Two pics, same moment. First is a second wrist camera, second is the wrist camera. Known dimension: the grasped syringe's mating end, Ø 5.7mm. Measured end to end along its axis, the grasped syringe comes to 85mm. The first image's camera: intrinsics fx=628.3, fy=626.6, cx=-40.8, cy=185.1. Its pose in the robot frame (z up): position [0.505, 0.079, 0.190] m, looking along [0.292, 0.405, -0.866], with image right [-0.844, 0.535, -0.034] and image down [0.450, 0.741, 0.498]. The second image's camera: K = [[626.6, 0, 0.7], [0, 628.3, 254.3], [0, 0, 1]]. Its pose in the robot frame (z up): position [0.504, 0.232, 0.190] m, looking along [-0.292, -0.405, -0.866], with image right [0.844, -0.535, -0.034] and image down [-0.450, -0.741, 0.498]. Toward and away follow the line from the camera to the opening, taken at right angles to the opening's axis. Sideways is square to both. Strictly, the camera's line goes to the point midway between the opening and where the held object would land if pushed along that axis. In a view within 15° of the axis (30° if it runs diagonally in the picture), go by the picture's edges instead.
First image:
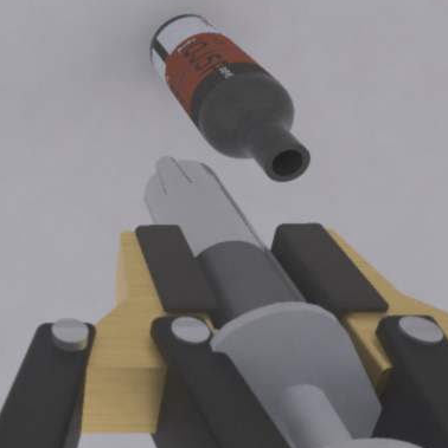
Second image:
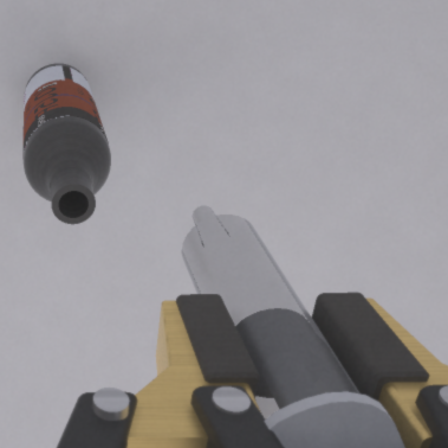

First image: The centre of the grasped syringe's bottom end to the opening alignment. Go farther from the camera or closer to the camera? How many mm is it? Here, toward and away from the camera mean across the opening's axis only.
18.7 mm farther
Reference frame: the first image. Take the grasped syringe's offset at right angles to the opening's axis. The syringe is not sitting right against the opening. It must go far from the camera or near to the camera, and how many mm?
Far from the camera, by 18.7 mm.
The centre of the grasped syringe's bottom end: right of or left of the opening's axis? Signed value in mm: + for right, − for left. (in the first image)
-21.4
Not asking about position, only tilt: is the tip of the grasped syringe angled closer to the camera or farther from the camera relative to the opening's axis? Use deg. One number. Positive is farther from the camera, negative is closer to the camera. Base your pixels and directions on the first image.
2.8
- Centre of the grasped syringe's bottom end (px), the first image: (165, 165)
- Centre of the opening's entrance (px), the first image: (287, 163)
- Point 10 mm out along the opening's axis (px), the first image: (306, 184)
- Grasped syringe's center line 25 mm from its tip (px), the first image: (197, 221)
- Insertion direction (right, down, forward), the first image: [0.03, -0.50, 0.87]
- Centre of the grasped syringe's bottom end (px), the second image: (202, 214)
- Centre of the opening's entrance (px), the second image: (73, 204)
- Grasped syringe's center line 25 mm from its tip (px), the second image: (236, 279)
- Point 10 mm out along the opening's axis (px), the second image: (76, 224)
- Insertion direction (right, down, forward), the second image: [0.03, -0.50, 0.87]
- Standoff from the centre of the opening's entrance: 3.1 mm
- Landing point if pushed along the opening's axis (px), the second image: (199, 208)
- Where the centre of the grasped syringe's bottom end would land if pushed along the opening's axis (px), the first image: (162, 159)
